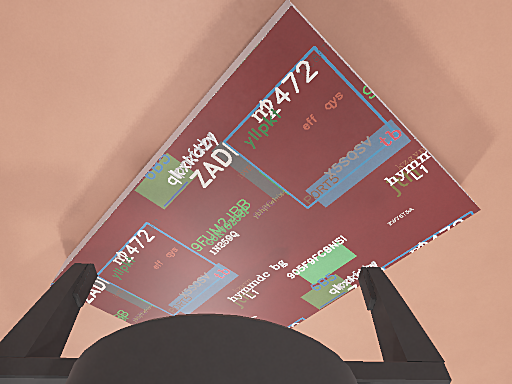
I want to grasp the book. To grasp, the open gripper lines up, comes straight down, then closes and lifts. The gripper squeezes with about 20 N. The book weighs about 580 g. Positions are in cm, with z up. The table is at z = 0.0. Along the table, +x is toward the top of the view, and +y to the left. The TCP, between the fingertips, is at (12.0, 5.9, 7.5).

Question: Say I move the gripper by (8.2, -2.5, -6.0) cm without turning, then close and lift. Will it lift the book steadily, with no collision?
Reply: No.

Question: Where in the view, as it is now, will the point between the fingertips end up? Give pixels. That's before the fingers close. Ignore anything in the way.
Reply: (289, 22)

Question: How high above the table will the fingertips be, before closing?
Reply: 1.4 cm
